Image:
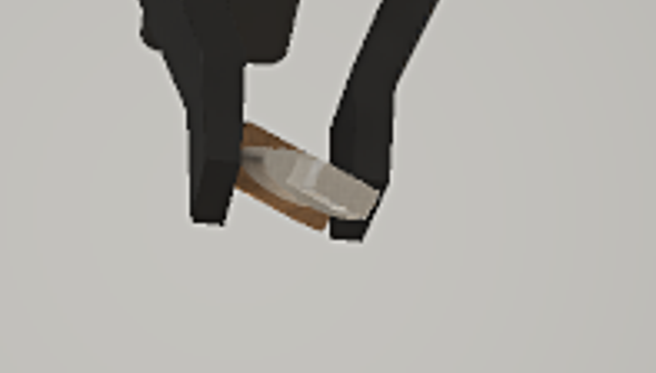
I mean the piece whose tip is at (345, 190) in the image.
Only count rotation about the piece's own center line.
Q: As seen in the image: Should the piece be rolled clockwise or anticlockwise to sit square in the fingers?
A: anticlockwise
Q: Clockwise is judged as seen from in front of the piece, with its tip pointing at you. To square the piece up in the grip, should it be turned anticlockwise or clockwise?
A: anticlockwise
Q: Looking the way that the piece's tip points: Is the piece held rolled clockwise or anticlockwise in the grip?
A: anticlockwise
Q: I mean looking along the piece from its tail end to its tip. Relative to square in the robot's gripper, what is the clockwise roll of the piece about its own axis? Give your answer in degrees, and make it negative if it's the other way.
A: -21
